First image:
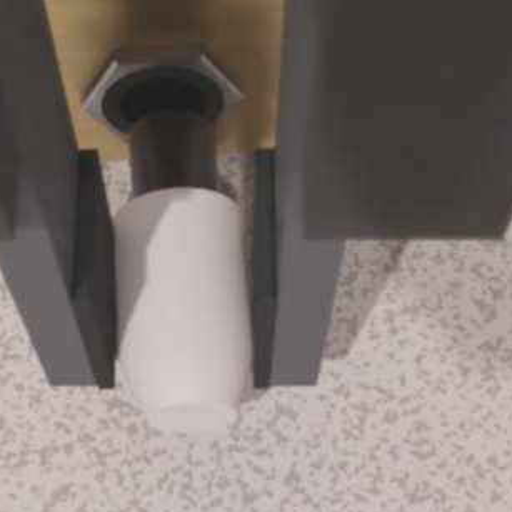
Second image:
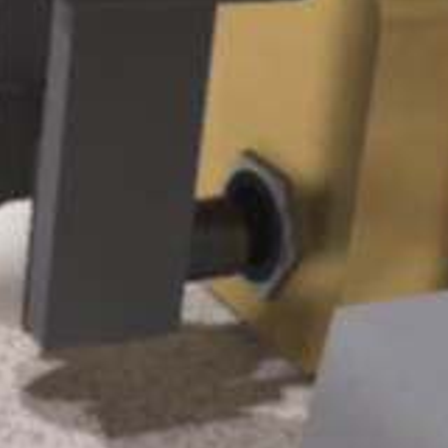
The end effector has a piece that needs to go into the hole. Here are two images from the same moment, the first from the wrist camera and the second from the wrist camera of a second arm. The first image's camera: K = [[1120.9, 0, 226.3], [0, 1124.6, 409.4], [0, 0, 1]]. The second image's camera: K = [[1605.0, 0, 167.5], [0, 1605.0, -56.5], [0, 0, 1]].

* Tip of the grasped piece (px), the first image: (170, 125)
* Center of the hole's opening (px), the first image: (162, 104)
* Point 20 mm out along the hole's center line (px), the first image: (172, 245)
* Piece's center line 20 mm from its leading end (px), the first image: (181, 266)
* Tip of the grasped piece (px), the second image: (236, 234)
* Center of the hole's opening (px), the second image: (250, 226)
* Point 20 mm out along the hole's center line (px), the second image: (121, 245)
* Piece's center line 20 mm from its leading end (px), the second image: (105, 253)
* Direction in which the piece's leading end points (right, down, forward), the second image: [0.87, -0.04, 0.49]
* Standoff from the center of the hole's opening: 2.8 mm
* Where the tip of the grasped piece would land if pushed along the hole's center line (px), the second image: (253, 231)
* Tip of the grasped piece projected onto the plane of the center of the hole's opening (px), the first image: (169, 106)
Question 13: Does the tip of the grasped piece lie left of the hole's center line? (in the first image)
No
